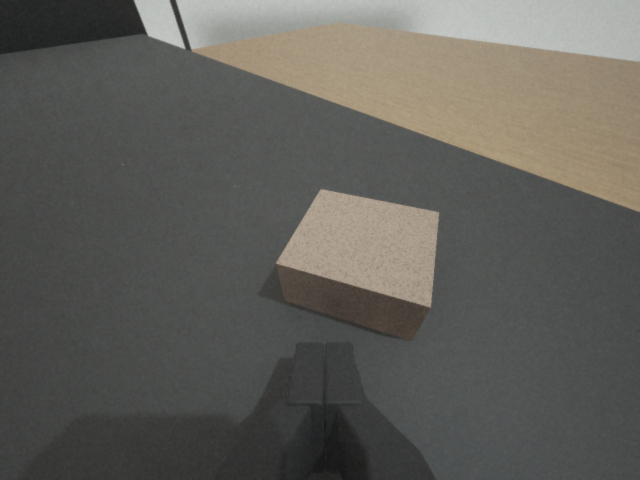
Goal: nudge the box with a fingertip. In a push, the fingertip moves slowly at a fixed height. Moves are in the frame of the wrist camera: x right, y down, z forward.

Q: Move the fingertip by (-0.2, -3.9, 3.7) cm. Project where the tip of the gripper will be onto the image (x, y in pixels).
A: (319, 265)

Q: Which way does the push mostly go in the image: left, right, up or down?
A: up

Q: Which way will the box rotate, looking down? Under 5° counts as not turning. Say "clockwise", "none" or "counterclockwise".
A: clockwise

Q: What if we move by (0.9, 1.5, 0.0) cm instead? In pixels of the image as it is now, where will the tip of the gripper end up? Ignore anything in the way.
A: (347, 405)

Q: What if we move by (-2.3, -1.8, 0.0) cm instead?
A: (268, 325)
